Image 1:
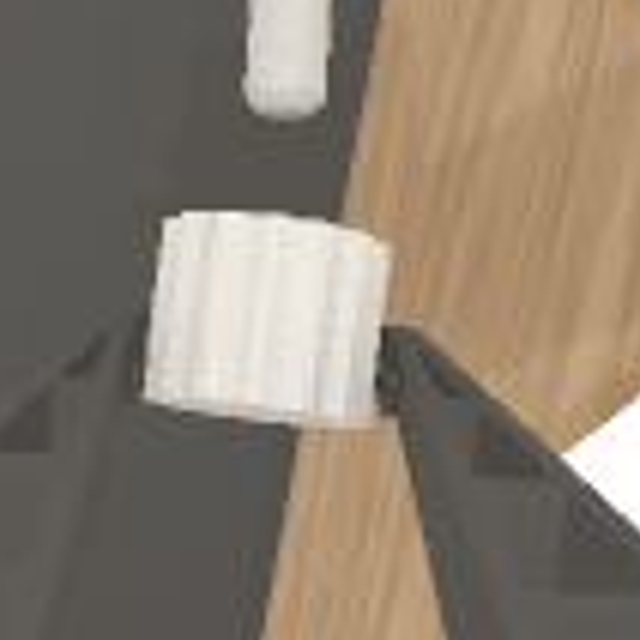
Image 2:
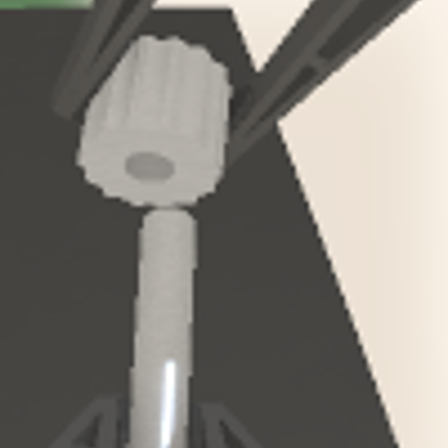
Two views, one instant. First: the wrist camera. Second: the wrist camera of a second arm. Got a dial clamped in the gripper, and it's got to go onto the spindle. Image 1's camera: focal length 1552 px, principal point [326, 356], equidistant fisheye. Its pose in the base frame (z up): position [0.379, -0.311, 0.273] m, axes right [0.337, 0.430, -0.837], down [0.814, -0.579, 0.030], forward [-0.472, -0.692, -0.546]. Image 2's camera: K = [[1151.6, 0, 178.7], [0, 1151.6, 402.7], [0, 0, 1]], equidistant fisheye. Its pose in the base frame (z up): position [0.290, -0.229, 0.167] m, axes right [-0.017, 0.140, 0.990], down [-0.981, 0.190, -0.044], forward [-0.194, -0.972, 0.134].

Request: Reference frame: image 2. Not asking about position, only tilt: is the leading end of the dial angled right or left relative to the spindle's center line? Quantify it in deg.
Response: 3 degrees left

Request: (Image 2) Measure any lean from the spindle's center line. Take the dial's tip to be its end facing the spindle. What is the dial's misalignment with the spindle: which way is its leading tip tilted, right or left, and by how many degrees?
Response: Left, 3 degrees

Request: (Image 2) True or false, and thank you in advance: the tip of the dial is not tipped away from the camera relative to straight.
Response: True

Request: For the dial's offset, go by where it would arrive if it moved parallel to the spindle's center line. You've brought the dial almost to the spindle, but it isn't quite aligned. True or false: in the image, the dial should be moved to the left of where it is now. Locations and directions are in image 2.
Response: False

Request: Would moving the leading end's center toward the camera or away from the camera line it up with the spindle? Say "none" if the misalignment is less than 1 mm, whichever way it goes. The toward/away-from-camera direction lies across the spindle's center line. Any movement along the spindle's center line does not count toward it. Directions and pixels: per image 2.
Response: toward

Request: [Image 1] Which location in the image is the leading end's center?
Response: [278, 236]

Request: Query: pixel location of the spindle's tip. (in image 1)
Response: [284, 111]

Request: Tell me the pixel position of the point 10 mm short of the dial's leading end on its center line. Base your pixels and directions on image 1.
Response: [265, 332]

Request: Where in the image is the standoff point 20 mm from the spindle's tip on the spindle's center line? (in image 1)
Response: [273, 308]

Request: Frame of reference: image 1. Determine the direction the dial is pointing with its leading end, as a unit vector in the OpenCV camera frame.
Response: [0.12, -0.99, 0.11]

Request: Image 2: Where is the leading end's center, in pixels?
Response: [149, 167]

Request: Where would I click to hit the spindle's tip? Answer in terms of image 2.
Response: [169, 214]

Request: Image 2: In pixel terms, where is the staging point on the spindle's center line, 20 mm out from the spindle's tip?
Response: [175, 109]

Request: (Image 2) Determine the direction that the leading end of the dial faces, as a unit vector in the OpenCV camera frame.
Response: [-0.10, 0.91, -0.40]

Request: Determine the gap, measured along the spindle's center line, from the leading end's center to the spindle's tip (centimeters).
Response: 1.17

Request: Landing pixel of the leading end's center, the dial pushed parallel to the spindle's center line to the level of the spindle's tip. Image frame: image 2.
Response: [145, 229]

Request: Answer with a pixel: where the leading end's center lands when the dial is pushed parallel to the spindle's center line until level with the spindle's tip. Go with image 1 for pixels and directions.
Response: [284, 127]

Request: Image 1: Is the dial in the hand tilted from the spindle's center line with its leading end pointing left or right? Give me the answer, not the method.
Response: right
